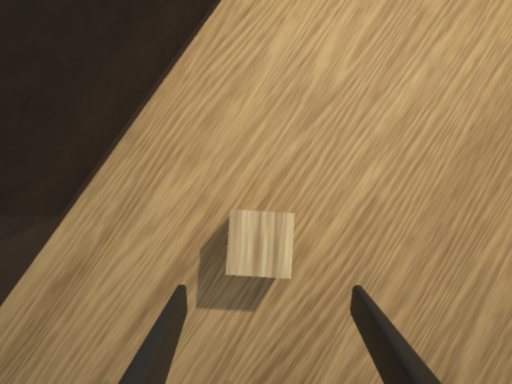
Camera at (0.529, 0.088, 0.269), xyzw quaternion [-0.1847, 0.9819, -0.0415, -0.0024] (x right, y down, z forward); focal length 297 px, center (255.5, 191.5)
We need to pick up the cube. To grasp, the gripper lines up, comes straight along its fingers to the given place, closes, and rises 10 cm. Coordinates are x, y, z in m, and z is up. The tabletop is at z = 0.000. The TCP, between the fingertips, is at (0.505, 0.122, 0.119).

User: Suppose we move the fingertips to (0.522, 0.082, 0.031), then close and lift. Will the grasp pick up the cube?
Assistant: Yes.
